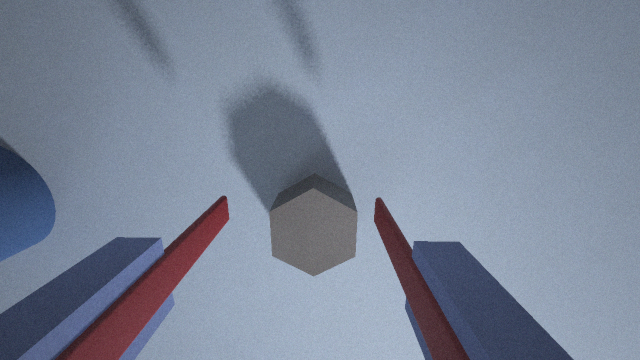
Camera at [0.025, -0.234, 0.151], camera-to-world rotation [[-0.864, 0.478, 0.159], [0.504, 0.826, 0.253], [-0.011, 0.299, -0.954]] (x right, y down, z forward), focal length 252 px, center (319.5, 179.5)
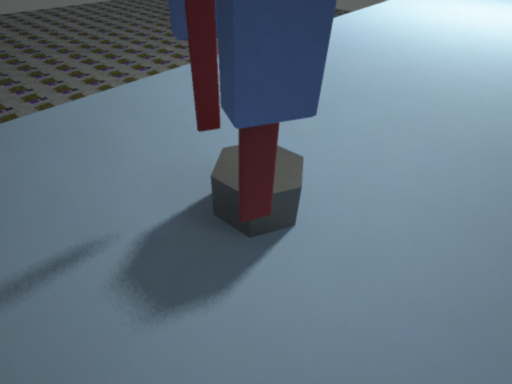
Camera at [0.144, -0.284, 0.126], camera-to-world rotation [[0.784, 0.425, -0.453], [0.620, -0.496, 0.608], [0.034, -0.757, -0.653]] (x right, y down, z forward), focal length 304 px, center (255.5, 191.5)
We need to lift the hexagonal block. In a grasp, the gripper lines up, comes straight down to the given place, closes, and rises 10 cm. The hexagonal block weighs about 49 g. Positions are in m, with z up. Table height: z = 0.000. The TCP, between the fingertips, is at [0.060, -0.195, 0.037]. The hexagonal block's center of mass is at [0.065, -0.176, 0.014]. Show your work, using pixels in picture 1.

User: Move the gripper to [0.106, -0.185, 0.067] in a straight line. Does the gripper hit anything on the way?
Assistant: Path of the gripper's tip: [301, 208] to [213, 309]
Height above the table: 0.037 m to 0.067 m
Nothing is in the way.
Answer: No.
